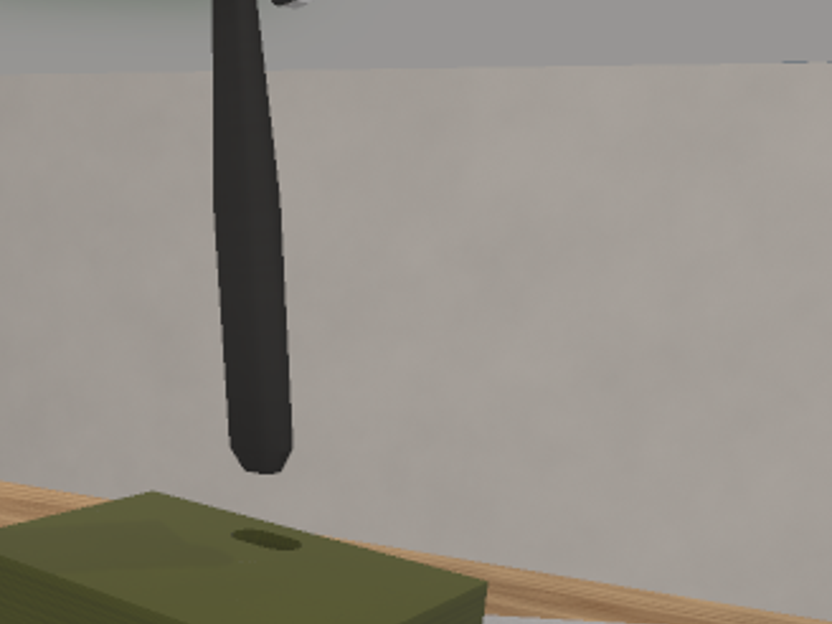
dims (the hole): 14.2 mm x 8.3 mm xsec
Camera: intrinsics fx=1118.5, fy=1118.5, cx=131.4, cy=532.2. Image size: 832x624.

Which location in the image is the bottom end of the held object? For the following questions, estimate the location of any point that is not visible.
(262,470)
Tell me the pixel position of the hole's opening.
(266,539)
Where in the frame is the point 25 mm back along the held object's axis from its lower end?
(253,322)
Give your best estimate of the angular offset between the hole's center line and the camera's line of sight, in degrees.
73
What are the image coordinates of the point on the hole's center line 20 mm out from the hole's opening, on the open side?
(274,431)
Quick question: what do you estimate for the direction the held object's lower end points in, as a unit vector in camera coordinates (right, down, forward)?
[0.09, 0.96, 0.28]
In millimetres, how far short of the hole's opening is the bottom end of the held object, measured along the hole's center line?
14.8 mm
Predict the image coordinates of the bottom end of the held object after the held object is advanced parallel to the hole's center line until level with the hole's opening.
(256,552)
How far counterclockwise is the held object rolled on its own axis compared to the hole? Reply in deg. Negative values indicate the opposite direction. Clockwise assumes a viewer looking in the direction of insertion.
-12
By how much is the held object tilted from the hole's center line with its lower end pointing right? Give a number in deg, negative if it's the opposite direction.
+7
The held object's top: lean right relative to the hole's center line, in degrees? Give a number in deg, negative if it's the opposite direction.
-7
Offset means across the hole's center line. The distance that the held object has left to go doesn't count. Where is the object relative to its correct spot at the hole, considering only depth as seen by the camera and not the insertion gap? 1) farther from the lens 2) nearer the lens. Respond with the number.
2
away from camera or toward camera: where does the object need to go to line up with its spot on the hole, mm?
away from camera, 8.3 mm
